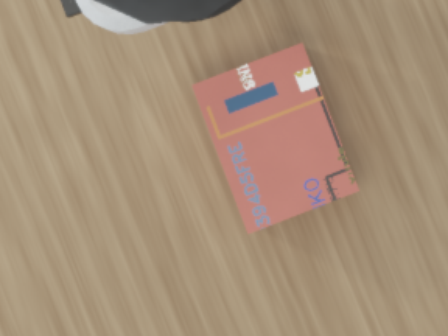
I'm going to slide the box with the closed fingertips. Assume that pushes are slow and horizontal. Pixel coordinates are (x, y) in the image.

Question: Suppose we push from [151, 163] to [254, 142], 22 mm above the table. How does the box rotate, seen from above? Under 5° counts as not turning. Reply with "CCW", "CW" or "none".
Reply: none
